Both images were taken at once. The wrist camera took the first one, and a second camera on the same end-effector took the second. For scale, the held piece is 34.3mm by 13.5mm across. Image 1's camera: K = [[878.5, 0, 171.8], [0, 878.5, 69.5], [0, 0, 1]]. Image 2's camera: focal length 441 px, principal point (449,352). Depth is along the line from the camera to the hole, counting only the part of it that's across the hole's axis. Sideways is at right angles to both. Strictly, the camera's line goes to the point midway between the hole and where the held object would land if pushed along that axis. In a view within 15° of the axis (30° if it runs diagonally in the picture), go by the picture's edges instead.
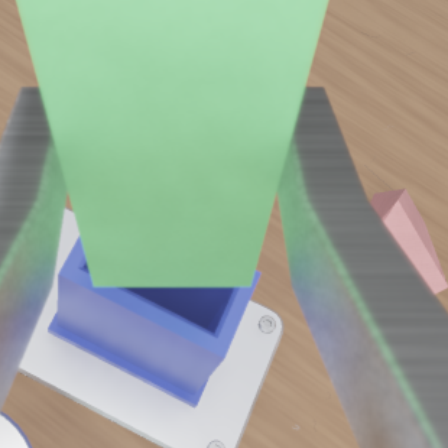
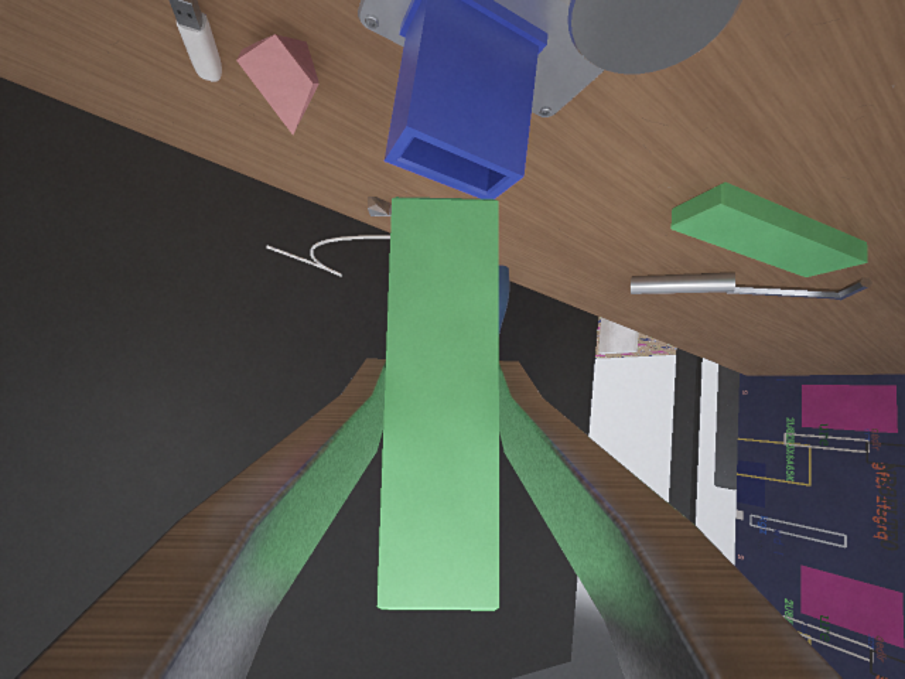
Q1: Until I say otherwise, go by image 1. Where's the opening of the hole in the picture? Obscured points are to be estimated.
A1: (161,273)
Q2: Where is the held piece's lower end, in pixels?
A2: (172,258)
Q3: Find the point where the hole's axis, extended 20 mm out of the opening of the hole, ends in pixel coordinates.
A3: (170,247)
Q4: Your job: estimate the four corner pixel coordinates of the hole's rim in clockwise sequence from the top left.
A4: (109,216), (238,280), (215,332), (82,266)
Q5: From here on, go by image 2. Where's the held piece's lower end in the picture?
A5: (445,206)
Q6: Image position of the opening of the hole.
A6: (453,168)
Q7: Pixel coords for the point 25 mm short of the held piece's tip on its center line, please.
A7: (443,277)
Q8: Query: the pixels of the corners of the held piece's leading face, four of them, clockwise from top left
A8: (396,196), (494,199), (490,214), (399,212)
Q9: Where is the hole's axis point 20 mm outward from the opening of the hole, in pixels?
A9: (445,223)
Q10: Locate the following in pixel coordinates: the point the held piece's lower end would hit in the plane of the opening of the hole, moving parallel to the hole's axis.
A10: (450,167)
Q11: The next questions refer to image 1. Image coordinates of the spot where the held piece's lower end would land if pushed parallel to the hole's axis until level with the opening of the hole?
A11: (165,276)
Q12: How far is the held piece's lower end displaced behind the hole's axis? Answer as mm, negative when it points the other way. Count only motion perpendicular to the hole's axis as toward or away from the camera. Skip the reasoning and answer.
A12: 0
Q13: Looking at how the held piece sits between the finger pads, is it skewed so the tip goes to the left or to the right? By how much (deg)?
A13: 0°
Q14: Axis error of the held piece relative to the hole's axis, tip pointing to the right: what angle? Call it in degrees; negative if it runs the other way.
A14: 7
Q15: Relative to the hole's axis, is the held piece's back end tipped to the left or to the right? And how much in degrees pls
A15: 7° left
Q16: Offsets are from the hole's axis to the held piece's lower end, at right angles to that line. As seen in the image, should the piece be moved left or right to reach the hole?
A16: Left
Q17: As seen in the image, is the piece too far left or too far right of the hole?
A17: Too far right
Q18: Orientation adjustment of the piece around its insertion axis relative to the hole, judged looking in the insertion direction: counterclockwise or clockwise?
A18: clockwise
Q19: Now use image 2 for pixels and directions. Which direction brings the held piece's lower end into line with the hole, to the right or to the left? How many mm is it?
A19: 1 mm right
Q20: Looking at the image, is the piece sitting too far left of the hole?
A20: Yes
